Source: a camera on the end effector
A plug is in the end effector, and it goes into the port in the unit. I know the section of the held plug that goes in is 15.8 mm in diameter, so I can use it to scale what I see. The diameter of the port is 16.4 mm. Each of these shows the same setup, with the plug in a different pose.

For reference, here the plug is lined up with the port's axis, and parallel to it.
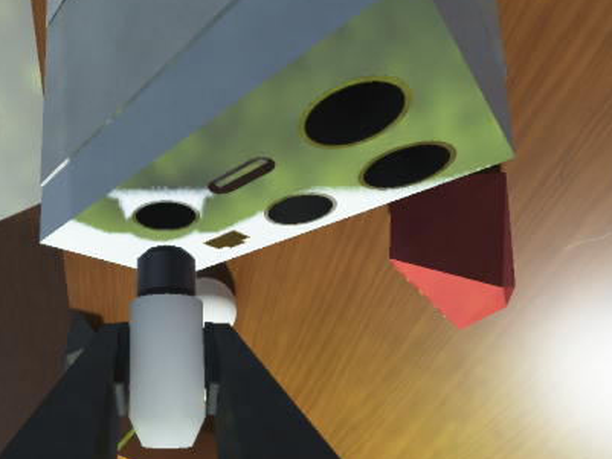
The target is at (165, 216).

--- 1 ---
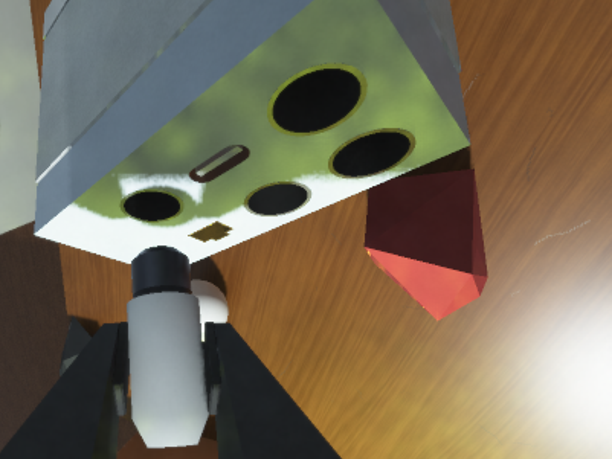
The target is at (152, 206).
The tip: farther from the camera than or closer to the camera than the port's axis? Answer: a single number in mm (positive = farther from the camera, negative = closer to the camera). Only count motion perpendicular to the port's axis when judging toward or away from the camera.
-4.5

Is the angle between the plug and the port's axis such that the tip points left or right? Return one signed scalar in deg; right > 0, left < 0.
-3

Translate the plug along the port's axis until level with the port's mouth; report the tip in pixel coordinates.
(159, 198)

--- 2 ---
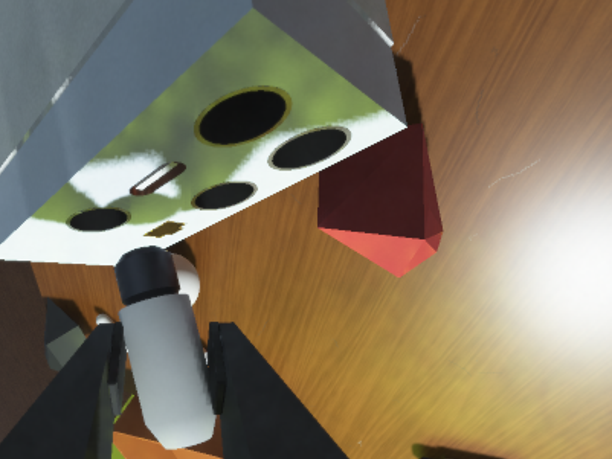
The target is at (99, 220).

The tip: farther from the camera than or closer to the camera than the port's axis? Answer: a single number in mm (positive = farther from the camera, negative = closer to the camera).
-7.5

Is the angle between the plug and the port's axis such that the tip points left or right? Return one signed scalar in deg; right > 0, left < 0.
-5

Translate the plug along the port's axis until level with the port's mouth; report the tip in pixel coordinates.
(133, 205)

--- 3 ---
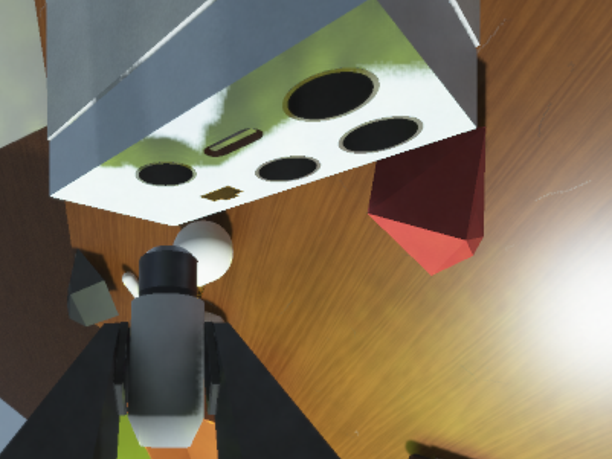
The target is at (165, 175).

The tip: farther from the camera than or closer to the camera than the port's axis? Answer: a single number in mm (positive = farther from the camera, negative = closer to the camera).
-12.5

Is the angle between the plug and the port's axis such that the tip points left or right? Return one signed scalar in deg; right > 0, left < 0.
1

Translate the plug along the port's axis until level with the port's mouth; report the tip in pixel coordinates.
(168, 156)

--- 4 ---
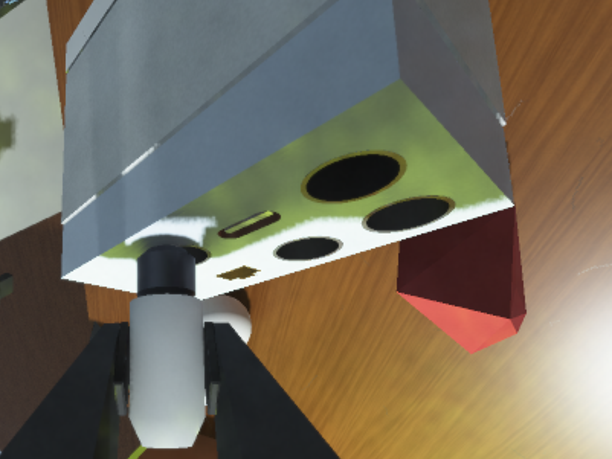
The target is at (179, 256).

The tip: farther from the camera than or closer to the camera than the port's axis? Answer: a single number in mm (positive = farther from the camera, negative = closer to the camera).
-8.0

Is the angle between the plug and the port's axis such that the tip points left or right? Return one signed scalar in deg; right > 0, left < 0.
0

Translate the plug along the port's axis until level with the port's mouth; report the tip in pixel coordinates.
(166, 246)

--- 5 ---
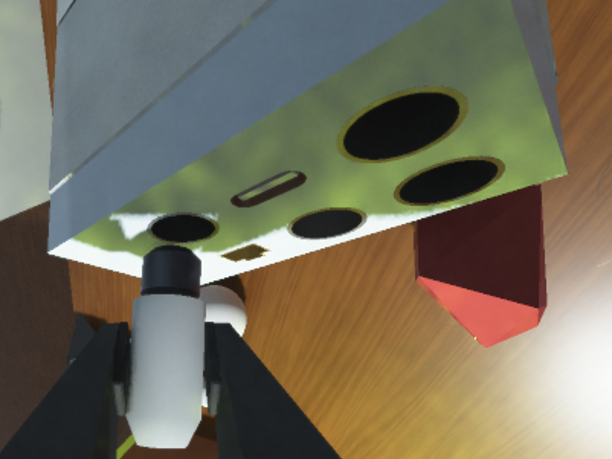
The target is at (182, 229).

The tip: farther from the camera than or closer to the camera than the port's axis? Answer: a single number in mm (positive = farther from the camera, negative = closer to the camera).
5.3

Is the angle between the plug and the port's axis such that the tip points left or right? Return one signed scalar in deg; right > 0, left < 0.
3

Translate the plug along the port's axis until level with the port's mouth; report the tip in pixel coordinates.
(172, 238)

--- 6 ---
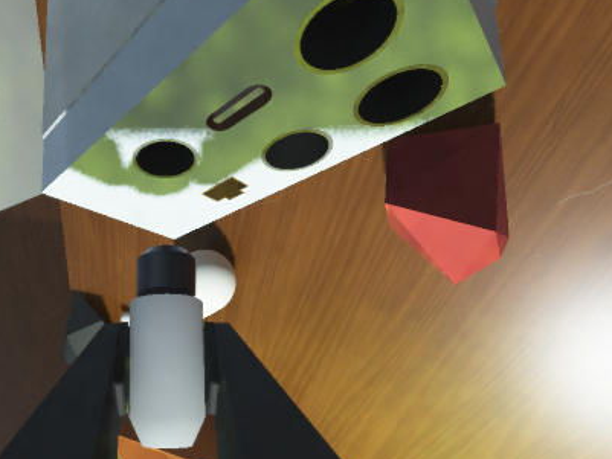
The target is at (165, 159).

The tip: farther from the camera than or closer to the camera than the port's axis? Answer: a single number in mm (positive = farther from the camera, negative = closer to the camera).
0.3

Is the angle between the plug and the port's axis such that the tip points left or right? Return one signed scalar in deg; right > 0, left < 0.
0

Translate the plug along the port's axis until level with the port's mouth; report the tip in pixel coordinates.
(165, 160)

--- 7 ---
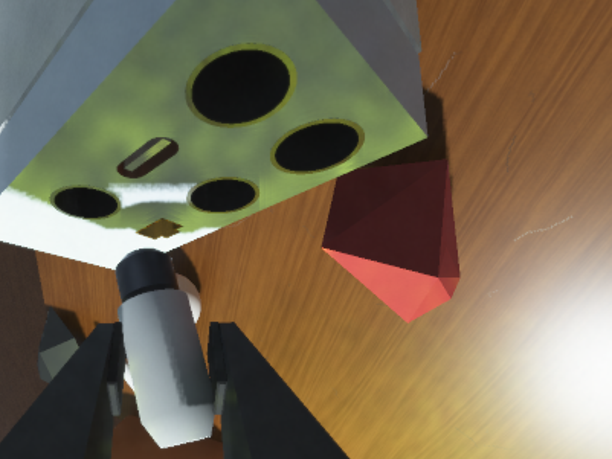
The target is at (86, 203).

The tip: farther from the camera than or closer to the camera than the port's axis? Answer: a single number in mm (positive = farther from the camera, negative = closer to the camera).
4.8

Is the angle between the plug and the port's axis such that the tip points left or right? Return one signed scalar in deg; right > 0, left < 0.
-12

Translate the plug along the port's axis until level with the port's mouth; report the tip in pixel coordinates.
(141, 215)
